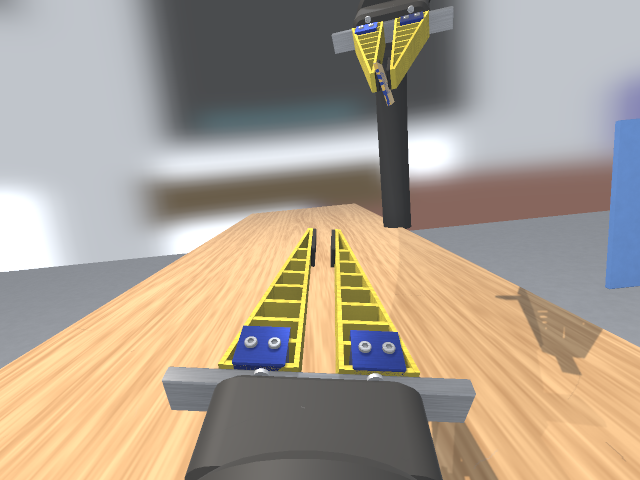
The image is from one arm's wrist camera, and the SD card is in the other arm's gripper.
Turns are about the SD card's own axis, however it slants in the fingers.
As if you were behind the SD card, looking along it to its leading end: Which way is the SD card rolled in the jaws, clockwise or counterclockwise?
clockwise
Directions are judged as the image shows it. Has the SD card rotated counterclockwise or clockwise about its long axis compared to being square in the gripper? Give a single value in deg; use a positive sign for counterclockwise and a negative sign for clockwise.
15
